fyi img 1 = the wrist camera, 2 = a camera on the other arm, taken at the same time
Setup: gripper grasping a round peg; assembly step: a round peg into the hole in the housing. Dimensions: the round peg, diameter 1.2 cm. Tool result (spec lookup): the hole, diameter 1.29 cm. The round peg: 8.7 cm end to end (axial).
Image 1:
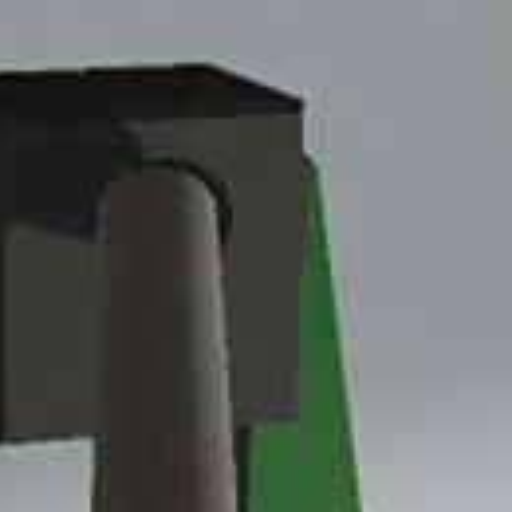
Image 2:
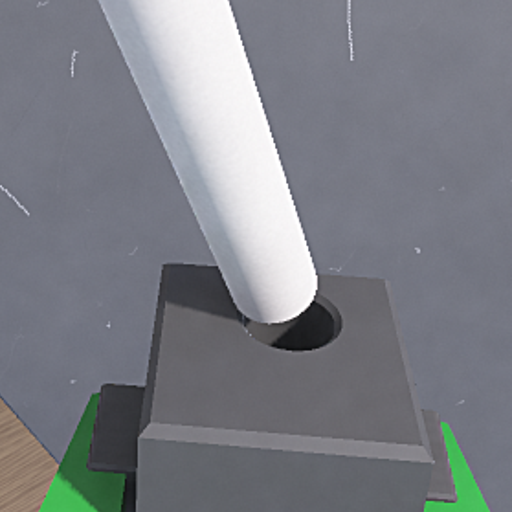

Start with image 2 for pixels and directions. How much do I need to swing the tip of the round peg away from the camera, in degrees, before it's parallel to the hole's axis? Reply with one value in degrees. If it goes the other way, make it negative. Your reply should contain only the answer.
-23

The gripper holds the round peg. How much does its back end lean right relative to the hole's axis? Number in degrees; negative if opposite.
-15

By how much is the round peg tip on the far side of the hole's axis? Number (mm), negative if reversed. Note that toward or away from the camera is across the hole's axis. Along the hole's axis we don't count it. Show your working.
Image 2: tip at (274, 285), hole at (289, 316)
Image 1: tip at (156, 215), hole at (166, 221)
Let g be the gap along the axis, d the offset away from image 2's camera, and s the offset to the right in image 2
s ≈ -2.6 mm
In image 2 it looks 3.9 mm out along the axis: 0.8 g + 0.61 d + 0.01 s = 3.9
In image 1 it looks 0.0 mm across the axis (down is positive): -0.88 d - 0.47 s = 0.0
Solving: g = 3.8 mm, d = 1.4 mm
Answer: +1.4
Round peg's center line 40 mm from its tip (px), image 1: (162, 475)
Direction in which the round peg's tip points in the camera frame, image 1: [0.09, -0.51, 0.86]
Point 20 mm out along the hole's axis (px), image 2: (303, 191)
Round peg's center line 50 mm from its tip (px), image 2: (171, 18)
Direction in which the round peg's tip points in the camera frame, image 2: [0.29, 0.67, 0.68]
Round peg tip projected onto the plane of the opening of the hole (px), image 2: (271, 307)
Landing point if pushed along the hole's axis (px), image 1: (144, 207)

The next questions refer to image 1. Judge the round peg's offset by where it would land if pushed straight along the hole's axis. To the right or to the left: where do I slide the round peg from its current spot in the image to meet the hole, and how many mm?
To the right, 2.4 mm

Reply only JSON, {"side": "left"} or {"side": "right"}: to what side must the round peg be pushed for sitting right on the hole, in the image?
{"side": "right"}
